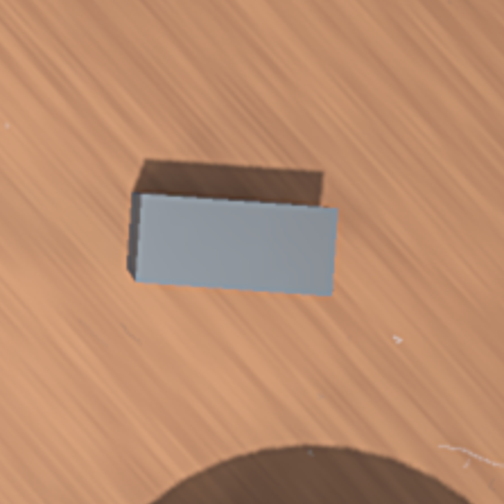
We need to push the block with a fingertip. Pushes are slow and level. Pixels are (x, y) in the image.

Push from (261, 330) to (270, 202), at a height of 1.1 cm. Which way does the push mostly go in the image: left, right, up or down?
up

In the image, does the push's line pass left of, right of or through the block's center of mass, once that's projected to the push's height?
Right of it

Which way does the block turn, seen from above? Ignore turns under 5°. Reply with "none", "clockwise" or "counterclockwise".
counterclockwise
